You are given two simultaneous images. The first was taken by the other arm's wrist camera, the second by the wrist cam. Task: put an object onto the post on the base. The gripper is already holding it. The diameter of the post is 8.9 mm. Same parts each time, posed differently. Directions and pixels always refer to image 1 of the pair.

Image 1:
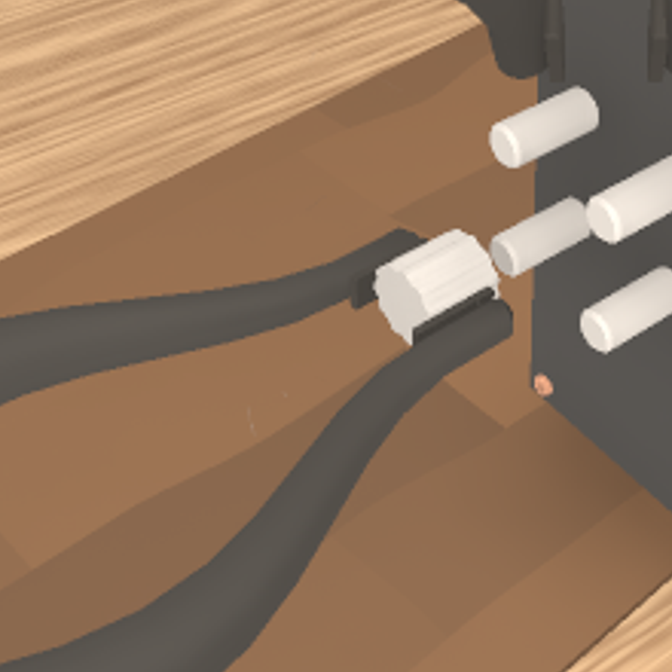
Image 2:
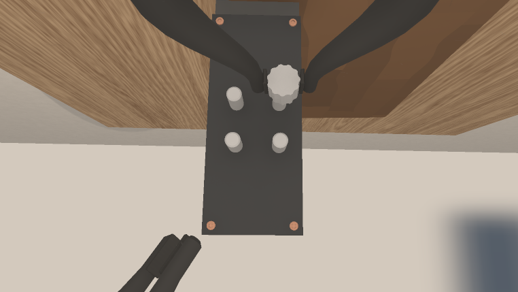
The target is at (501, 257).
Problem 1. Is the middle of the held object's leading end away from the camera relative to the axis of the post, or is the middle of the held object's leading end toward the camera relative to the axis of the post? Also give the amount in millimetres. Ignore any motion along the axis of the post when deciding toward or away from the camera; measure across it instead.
away, 1 mm

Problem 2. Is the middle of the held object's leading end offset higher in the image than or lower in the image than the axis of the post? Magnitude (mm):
higher, 1 mm

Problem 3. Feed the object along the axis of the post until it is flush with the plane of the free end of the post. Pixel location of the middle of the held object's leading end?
(497, 254)

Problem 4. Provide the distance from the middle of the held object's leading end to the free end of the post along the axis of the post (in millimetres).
7 mm

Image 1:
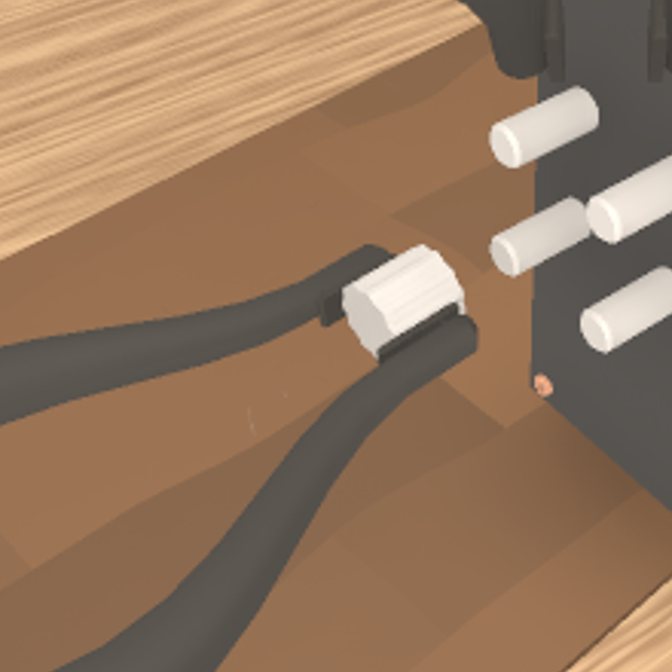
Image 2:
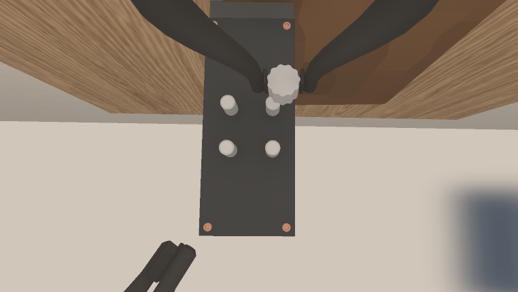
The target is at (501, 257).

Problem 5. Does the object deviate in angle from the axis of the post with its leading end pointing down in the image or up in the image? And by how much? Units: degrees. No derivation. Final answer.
up, 3°

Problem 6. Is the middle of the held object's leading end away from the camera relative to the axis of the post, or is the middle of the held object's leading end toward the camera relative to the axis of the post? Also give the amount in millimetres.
away, 7 mm

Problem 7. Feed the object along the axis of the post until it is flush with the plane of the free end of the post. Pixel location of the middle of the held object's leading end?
(483, 258)

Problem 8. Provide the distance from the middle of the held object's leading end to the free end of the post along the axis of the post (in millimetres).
11 mm

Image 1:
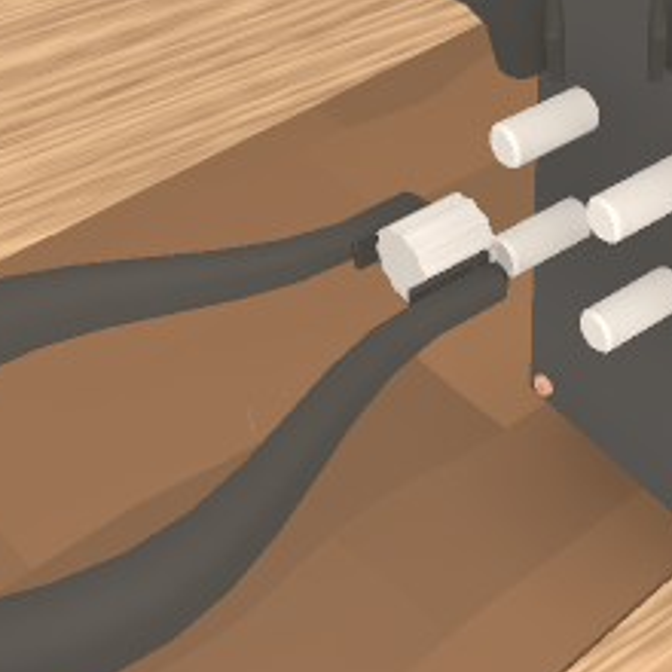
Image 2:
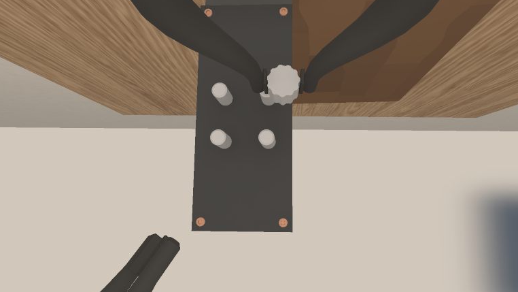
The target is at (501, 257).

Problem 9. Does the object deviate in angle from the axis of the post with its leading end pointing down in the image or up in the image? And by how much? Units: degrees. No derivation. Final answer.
0°

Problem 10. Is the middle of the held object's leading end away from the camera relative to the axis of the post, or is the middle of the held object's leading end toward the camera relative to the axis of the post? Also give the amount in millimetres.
away, 6 mm

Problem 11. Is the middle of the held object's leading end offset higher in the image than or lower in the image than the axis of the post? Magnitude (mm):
higher, 7 mm

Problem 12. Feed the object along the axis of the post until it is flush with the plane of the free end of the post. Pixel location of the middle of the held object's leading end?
(471, 231)

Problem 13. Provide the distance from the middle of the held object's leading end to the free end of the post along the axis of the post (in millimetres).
0 mm

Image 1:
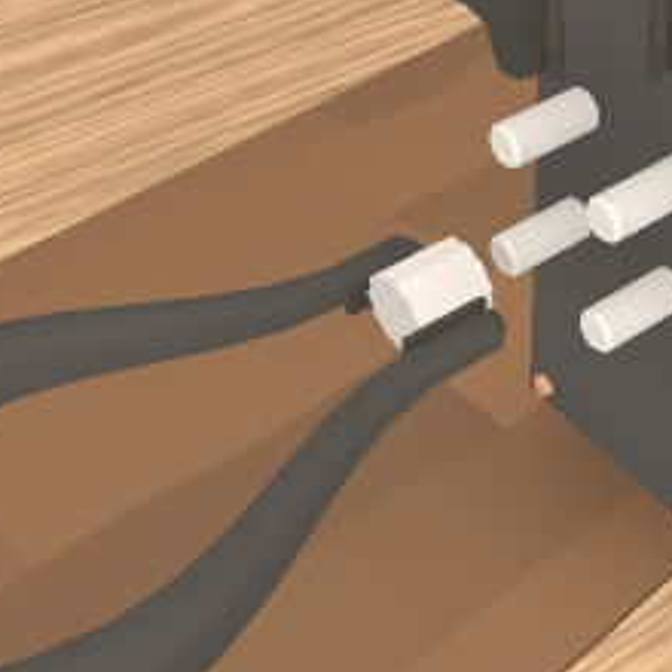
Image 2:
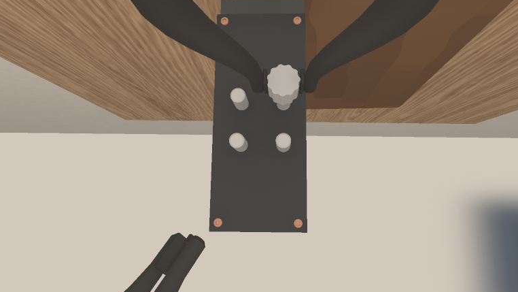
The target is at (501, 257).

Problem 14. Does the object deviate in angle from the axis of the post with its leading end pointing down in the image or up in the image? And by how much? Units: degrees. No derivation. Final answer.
0°

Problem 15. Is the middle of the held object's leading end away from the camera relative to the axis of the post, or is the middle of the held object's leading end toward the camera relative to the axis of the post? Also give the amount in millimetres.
0 mm

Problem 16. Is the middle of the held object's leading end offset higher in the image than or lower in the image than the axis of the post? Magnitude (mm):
0 mm

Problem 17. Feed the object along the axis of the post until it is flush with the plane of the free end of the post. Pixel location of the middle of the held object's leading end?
(501, 257)

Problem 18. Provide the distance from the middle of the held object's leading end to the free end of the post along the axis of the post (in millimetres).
9 mm
